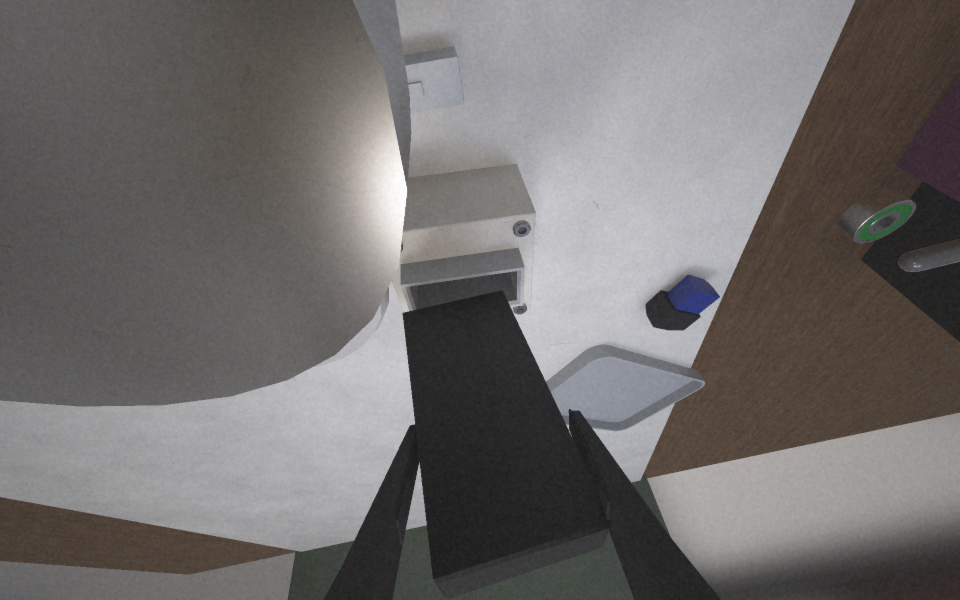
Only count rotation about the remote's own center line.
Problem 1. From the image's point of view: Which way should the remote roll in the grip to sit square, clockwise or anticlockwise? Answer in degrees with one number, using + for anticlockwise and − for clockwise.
-1
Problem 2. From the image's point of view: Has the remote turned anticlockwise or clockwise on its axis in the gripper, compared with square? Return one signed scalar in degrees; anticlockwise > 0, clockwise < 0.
1
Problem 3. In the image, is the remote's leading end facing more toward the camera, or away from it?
Away
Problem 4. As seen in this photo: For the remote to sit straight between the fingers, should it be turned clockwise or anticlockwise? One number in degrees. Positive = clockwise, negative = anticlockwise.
1
